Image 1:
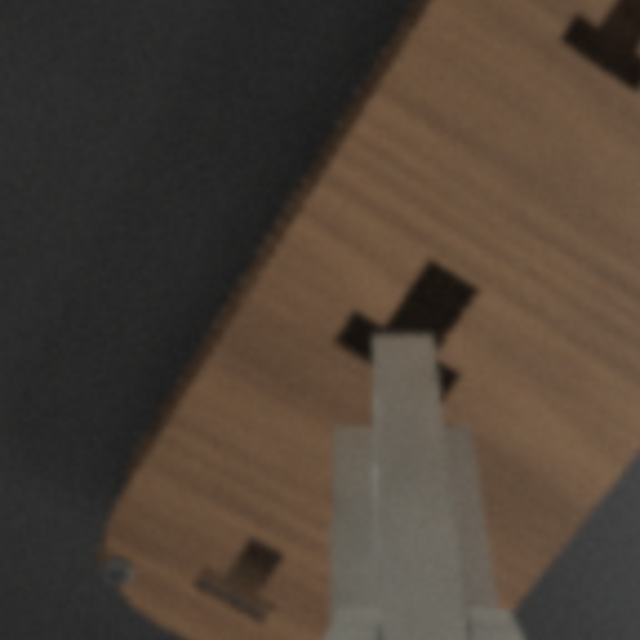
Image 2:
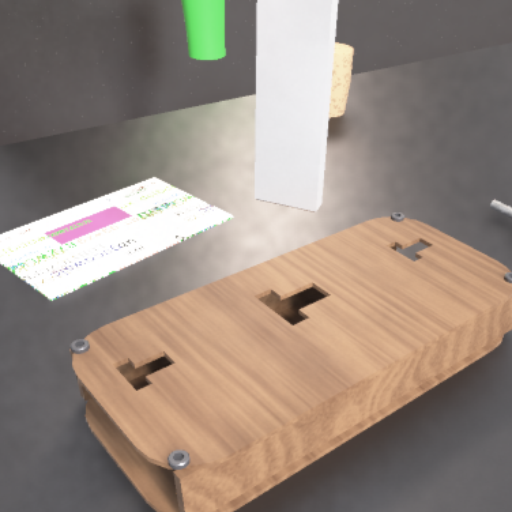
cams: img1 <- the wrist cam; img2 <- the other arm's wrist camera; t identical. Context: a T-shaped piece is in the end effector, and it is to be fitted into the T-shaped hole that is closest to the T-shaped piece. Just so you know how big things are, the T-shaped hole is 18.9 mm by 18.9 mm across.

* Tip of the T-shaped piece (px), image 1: x=402, y=397
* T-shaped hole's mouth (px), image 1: x=420, y=325
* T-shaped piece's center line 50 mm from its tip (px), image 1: x=416, y=602
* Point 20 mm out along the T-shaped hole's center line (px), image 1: x=419, y=380
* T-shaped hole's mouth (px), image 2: x=297, y=299
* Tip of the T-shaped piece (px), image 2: x=295, y=193
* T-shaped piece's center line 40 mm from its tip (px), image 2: x=303, y=43
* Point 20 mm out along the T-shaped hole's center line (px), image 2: x=298, y=241
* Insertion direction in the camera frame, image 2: [-0.03, 0.80, 0.60]
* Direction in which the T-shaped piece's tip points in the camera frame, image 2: [-0.07, 0.78, 0.62]
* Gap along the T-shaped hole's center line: 33.3 mm
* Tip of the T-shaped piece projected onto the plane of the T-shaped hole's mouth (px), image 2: x=295, y=292
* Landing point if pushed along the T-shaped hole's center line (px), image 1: x=406, y=304

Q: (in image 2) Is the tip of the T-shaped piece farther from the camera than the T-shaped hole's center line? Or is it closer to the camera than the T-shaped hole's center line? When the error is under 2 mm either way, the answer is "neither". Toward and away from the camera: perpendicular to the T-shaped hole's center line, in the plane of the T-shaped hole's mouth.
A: Farther

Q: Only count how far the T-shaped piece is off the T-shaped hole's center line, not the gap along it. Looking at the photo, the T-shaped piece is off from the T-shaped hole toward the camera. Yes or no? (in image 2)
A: No

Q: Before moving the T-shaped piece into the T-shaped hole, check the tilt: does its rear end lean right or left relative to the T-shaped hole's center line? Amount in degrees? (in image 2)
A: Right, 3°

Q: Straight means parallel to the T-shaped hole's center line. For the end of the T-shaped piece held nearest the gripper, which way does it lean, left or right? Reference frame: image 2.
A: right

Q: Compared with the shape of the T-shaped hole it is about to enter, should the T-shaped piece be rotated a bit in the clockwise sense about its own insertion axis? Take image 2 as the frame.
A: Yes

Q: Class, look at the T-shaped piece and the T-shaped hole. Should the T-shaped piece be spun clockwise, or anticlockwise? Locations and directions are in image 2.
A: clockwise

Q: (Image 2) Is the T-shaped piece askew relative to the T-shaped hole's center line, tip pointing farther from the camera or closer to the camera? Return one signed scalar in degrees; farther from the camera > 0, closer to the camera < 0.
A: 1

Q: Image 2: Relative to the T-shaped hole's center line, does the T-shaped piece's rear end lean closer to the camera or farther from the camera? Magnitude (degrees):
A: Closer, 1°

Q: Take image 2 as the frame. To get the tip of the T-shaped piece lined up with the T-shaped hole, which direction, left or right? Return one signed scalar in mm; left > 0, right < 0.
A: -0.8

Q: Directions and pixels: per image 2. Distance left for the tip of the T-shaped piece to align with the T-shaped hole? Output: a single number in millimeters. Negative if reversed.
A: -0.8

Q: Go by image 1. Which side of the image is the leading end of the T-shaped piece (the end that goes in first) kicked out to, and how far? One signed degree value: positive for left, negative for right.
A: 3°

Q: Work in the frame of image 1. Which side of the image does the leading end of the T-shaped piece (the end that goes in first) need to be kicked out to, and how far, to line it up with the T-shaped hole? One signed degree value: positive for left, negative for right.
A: -3°

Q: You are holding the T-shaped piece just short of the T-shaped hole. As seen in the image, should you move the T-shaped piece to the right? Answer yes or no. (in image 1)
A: Yes
